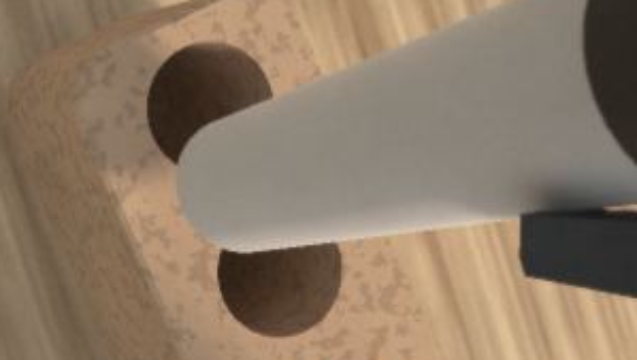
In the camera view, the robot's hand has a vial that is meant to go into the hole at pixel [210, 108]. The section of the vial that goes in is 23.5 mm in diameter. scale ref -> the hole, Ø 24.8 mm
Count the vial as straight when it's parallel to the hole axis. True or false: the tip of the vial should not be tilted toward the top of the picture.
False
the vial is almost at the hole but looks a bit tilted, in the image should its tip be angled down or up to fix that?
its tip should be angled up.
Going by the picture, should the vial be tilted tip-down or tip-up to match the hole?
tip-up
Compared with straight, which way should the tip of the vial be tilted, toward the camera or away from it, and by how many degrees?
Toward the camera, 2°
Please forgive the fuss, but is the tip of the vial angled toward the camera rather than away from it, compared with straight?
No
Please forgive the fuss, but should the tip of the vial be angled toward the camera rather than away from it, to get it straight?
Yes
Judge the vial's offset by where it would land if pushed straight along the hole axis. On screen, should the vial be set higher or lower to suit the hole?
higher
